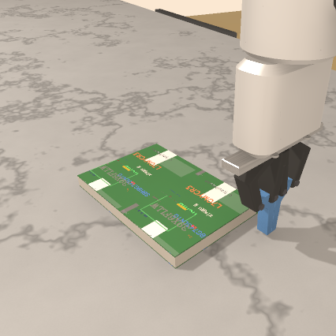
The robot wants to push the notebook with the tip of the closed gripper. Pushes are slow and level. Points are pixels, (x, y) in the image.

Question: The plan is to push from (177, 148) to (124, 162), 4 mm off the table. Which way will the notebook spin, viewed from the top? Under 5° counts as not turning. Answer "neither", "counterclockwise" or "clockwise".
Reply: counterclockwise

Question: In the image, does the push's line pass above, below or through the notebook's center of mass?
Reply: Above it

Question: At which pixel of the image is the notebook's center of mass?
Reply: (164, 193)

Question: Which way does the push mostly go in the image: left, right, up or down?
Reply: left
